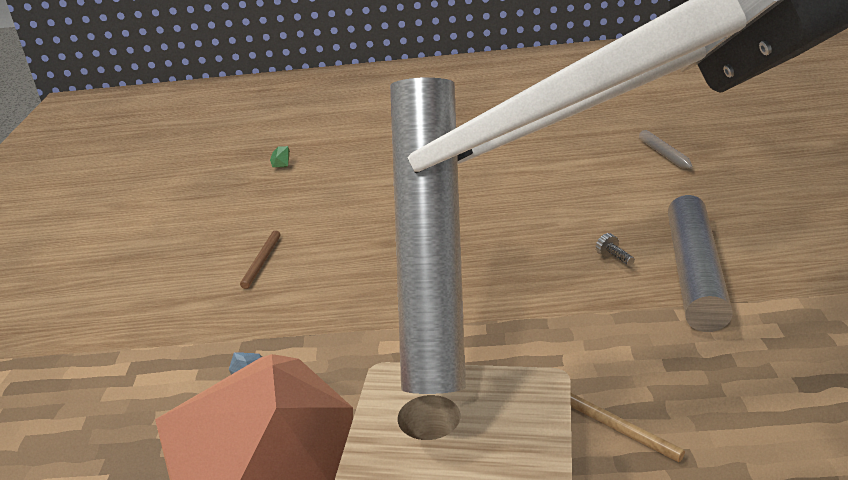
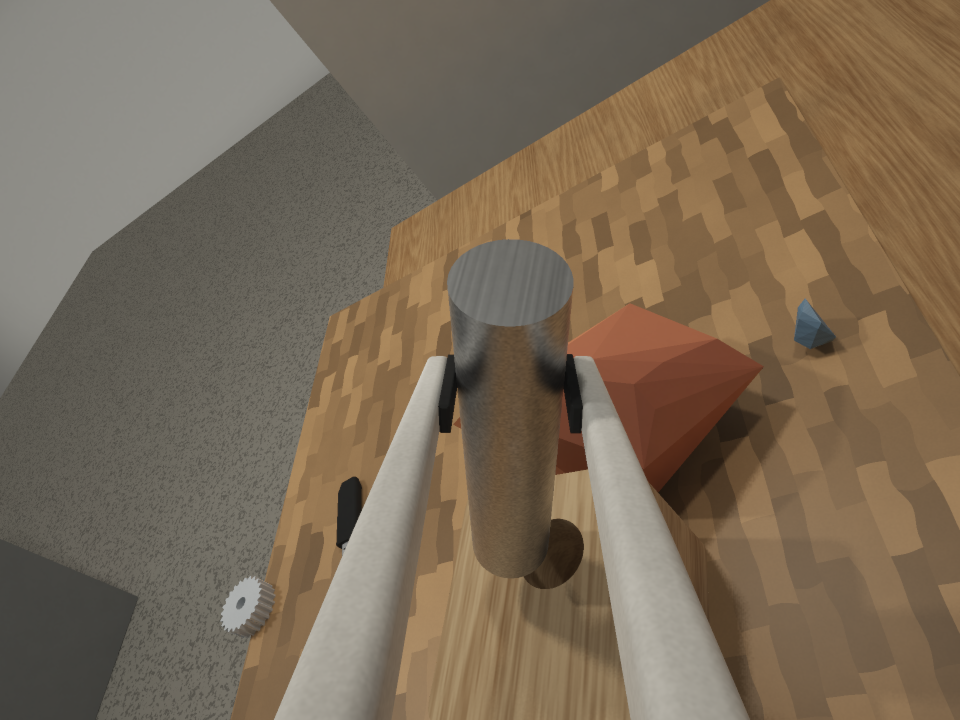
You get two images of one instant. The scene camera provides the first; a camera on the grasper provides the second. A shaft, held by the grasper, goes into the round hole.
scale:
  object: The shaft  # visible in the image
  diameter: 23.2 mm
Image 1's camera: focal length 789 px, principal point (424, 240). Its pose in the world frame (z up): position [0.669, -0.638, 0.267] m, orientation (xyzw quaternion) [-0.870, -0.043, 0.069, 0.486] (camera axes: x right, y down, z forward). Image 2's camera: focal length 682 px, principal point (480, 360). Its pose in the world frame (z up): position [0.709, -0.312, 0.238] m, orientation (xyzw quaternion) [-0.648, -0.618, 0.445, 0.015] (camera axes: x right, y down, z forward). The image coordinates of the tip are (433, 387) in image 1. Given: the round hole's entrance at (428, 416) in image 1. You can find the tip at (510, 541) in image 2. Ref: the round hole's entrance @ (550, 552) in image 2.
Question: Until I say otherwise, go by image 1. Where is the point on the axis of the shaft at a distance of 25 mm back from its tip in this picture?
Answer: (430, 317)

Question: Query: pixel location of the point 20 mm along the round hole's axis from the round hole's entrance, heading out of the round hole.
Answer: (424, 375)

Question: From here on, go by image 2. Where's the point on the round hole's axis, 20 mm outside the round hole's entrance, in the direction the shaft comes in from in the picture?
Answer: (518, 526)

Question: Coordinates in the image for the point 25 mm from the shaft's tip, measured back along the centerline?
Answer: (510, 501)

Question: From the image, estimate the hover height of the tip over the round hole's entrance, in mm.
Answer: 17.7

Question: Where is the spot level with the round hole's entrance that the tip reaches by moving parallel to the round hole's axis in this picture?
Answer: (539, 564)

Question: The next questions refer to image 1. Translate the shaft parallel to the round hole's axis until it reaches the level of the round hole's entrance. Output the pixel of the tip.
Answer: (436, 424)

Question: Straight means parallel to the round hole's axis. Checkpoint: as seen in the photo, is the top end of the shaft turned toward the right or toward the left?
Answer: right

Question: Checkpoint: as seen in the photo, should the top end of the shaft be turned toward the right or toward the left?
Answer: left

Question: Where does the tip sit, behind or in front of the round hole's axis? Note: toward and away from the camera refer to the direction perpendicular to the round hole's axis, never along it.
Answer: in front

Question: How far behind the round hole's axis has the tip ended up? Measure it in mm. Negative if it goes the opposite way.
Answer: -4.3

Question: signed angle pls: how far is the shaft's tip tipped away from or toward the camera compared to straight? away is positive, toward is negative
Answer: -31.9°

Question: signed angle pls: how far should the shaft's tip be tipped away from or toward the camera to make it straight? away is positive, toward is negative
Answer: +31.9°
